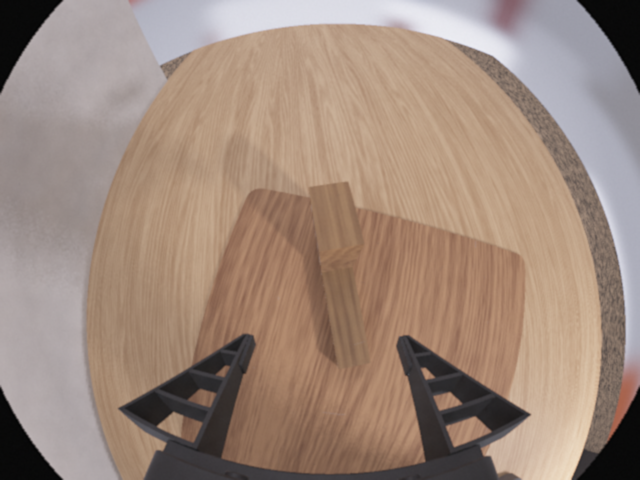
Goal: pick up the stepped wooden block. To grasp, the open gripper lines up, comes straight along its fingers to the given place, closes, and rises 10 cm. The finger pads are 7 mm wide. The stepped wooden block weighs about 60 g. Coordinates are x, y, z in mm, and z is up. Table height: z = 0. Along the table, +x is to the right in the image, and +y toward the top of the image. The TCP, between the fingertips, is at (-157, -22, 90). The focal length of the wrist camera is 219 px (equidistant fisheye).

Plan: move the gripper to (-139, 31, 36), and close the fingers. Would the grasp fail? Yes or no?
No

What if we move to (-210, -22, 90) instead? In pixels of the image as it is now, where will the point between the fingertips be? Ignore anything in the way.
(211, 335)

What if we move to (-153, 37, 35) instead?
(331, 249)

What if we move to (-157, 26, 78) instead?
(325, 245)

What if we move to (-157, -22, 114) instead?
(325, 353)

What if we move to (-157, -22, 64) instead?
(326, 337)

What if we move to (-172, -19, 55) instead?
(299, 329)

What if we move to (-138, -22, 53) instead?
(358, 334)

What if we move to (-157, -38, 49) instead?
(326, 360)
